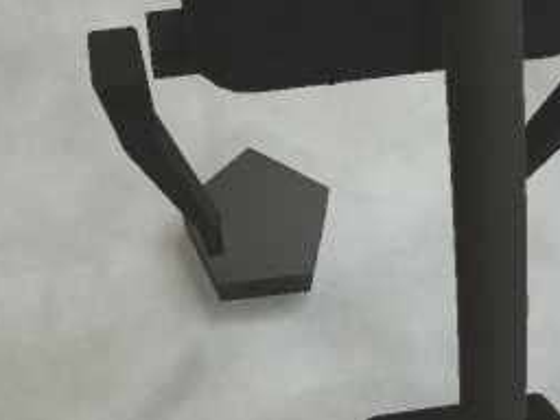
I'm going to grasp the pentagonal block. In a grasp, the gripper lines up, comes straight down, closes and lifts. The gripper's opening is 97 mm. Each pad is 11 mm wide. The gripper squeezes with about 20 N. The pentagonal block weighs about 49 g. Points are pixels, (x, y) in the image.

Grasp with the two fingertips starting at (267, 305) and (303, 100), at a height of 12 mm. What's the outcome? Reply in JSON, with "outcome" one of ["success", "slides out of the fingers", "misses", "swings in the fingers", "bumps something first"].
{"outcome": "success"}
